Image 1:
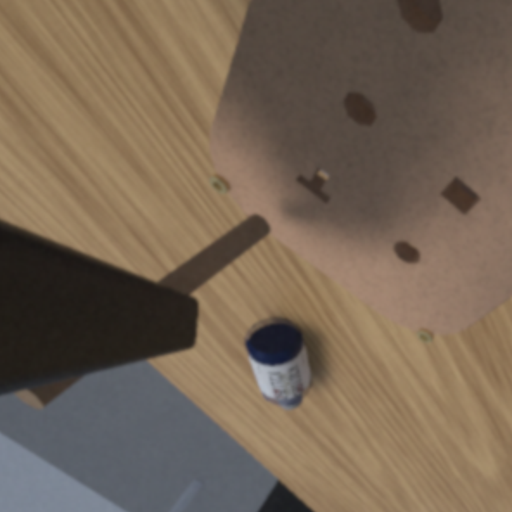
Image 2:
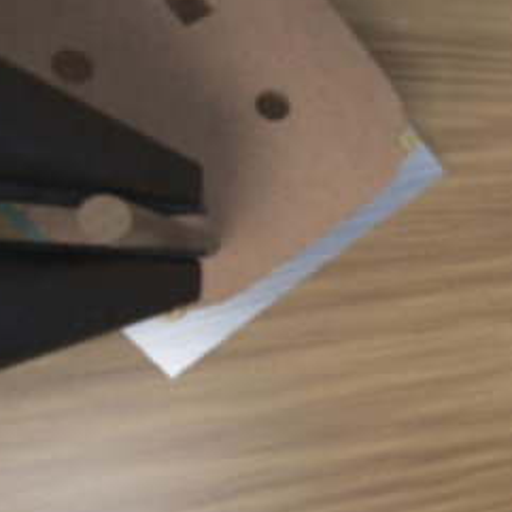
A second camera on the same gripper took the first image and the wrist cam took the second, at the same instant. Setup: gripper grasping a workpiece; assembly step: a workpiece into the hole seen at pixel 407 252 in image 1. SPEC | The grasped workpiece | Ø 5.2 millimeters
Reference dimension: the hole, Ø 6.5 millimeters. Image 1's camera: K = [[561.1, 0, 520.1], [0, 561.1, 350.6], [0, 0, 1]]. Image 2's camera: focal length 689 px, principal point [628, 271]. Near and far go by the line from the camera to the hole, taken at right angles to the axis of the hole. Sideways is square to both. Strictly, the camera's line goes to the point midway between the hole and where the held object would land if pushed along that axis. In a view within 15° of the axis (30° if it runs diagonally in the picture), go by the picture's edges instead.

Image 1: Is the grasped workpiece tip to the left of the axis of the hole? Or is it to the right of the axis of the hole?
Left
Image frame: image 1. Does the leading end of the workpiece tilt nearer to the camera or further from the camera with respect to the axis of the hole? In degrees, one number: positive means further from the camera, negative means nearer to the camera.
6
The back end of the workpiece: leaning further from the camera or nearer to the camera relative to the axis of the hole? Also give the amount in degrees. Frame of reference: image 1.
Nearer, 6 degrees
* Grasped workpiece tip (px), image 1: [260, 224]
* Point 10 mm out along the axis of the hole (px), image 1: [386, 282]
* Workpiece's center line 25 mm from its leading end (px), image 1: [174, 287]
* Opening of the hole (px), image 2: [273, 105]
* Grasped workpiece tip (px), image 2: [205, 245]
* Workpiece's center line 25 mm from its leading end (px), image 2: [170, 235]
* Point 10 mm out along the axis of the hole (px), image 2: [275, 94]
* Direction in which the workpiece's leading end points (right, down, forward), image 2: [-0.36, 0.02, 0.93]
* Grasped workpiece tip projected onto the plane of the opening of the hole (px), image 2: [206, 246]
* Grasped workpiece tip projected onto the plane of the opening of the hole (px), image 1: [277, 206]
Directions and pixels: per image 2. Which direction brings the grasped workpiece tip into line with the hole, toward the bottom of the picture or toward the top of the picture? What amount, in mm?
Up, 29.2 mm
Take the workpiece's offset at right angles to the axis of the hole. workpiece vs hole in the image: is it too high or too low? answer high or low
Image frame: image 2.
low
